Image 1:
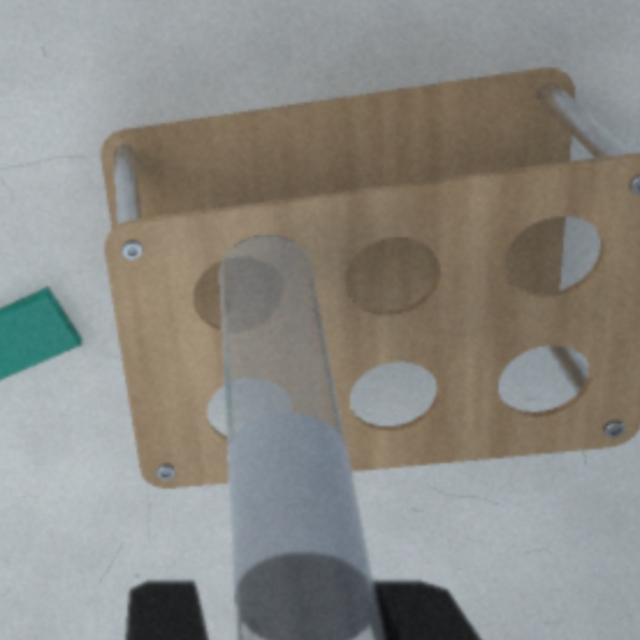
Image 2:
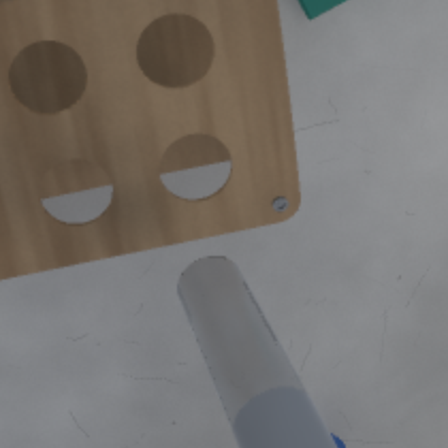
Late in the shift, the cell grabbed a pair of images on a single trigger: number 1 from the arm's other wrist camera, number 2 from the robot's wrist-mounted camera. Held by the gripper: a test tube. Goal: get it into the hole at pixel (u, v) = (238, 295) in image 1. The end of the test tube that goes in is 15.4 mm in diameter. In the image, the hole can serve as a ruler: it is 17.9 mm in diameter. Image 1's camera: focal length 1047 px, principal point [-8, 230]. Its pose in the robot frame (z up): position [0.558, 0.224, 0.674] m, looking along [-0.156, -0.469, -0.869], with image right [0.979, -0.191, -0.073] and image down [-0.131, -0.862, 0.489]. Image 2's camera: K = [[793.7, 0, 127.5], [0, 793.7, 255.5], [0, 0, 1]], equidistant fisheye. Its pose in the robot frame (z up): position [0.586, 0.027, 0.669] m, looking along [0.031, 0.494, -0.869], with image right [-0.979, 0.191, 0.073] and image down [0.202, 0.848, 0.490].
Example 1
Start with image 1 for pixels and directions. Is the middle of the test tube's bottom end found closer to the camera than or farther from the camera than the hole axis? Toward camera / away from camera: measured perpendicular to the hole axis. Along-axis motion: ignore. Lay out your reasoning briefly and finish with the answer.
Image 1: tip at [264, 270], hole at [238, 295]
Image 2: tip at [209, 283], hole at [196, 168]
Let g be the gap along the axis, d the offset away from image 1's camera, and s the offset to the right in image 1
s ≈ 5.7 mm
In image 1 it looks -3.2 mm out along the axis: 0.55 g + 0.83 d - 0.02 s = -3.2
In image 2 it looks 25.4 mm out along the axis: 0.42 g - 0.91 d - 0.04 s = 25.4
Solving: g = 21.7 mm, d = -18.1 mm
=> Closer
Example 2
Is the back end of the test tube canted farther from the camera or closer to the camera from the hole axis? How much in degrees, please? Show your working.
If it were straight, the test tube would be seen about 33° from end-on
It's seen about 31° from end-on
Its back end leans 33 - 31 = 2° closer to the camera, so its tip points farther from the camera
=> Closer, 2°
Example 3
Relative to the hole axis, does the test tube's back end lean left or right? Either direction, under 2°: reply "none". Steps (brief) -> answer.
Tip at [264, 270]
50 mm back along its center line: [288, 468]
If it were straight, that would be at [323, 471]
The difference has a component of 32.8 px left
At about 7.85 px/mm, that's 32.8 / 7.85 = 4.2 mm
Its back end leans asin(4.2 / 50) = 5° that way, so its tip points right
=> Left
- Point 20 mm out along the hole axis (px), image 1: [252, 355]
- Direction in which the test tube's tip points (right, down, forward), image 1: [0.16, -0.48, 0.86]
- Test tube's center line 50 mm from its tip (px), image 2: [277, 427]
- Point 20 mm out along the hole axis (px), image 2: [209, 204]
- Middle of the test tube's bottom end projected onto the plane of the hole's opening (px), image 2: [195, 238]
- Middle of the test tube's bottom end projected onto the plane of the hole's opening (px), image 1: [247, 211]
